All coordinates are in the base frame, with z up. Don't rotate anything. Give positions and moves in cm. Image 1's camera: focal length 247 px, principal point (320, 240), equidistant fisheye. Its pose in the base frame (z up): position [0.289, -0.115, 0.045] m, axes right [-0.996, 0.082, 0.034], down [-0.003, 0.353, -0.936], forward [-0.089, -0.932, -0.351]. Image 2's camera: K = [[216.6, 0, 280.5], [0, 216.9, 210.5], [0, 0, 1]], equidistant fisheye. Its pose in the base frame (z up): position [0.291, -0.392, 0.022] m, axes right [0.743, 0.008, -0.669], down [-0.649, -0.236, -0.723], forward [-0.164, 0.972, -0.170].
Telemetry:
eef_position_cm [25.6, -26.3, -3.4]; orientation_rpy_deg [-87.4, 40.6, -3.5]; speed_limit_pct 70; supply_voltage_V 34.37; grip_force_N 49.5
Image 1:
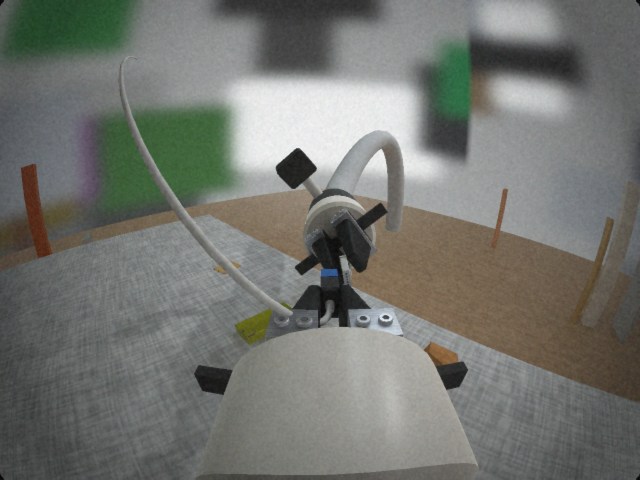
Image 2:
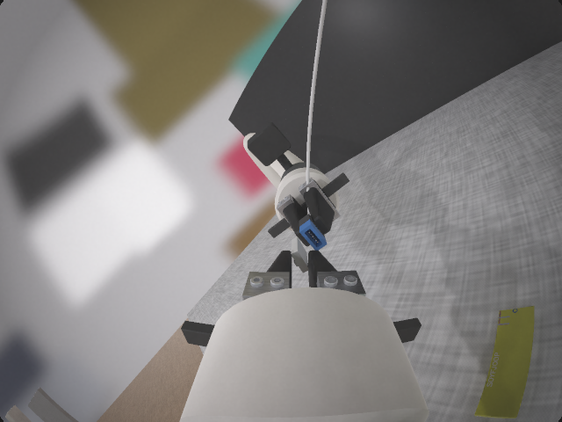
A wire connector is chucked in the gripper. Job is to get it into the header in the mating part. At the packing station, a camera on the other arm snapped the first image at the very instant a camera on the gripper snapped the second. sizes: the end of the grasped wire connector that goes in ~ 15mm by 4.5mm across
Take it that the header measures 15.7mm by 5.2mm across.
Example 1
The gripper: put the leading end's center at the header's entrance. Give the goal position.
[26.8, -26.4, -3.6]
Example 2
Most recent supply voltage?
34.37 V
